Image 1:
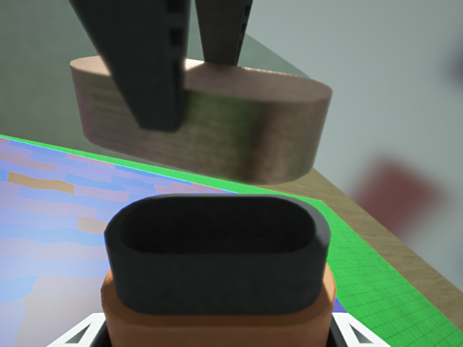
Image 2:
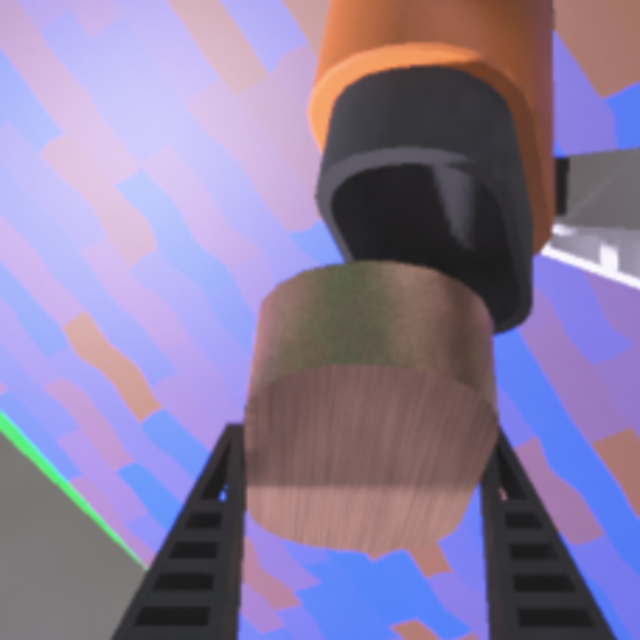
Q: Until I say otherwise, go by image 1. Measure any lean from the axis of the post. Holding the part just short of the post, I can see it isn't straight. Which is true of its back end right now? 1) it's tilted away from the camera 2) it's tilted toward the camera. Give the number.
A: 2

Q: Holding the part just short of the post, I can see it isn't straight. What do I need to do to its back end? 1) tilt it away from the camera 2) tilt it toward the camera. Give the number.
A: 1

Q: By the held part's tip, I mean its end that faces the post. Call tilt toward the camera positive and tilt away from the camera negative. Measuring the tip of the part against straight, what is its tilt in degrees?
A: -7°

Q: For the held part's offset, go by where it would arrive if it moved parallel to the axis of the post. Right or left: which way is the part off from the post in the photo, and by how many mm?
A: Left, 4.1 mm

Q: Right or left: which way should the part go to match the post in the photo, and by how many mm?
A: Right, 4.1 mm

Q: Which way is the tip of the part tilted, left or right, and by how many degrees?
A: Left, 4 degrees

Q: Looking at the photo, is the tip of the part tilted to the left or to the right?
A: To the left.

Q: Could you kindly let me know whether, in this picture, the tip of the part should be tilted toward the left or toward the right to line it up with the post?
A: The tip should be tilted toward the right.

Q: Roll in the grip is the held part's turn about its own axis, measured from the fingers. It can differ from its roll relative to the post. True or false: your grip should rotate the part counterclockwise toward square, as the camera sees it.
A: True

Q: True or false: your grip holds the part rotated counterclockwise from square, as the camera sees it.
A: False

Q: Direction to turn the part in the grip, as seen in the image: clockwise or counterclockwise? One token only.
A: counterclockwise

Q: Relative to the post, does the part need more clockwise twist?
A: No.

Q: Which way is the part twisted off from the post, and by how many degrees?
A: Clockwise, 20°

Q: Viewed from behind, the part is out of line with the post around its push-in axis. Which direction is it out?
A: Clockwise

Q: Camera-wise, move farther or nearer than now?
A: Nearer
